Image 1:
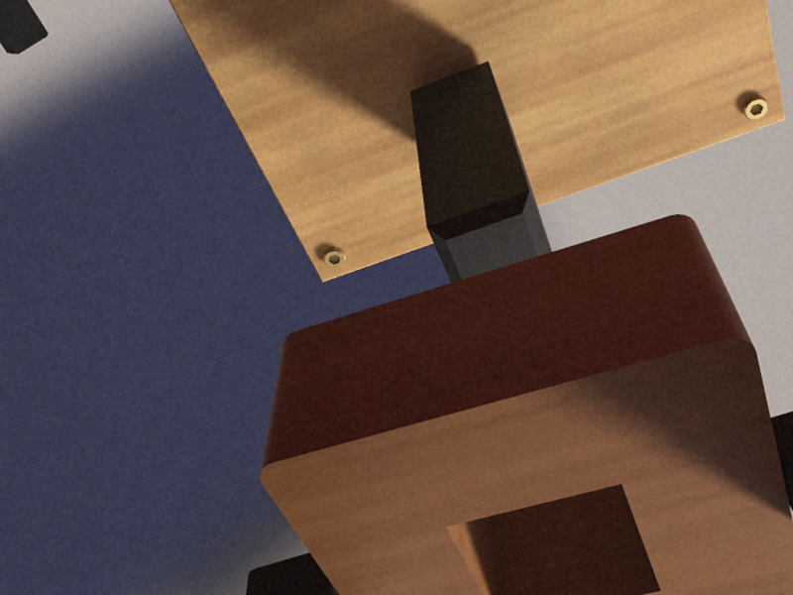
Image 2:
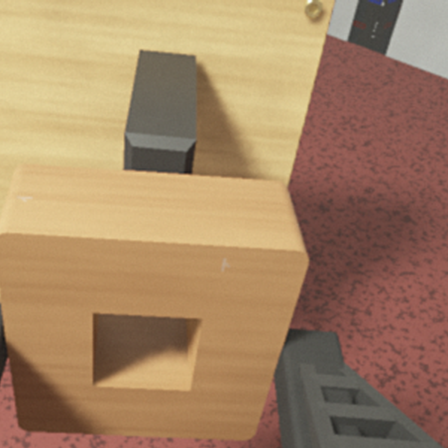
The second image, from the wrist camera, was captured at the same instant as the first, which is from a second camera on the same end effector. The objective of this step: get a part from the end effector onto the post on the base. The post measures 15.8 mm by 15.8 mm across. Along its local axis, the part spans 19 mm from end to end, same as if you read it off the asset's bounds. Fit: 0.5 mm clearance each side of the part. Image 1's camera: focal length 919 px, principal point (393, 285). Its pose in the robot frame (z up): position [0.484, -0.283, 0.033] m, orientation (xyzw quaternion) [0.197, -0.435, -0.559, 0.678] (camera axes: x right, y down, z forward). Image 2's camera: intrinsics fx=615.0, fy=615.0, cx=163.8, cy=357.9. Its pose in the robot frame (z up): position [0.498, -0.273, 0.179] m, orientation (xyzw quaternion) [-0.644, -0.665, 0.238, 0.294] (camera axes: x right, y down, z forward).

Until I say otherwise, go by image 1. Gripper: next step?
Swing the part's rear end 3° right, pivoting on its leading end. Move the part 1.7 mm farther from the camera. Then guide it straight on.
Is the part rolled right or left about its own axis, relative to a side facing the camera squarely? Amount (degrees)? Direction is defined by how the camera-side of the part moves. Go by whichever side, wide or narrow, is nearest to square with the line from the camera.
10° left
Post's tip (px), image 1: (496, 258)
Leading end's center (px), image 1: (535, 421)
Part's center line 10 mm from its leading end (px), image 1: (545, 489)
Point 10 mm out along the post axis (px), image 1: (505, 298)
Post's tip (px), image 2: (157, 173)
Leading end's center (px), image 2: (145, 281)
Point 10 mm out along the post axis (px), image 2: (155, 197)
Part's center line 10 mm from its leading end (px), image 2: (145, 317)
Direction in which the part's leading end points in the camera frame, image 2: [-0.01, -0.72, 0.70]
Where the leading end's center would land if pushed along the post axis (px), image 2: (154, 179)
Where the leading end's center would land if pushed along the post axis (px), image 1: (495, 248)
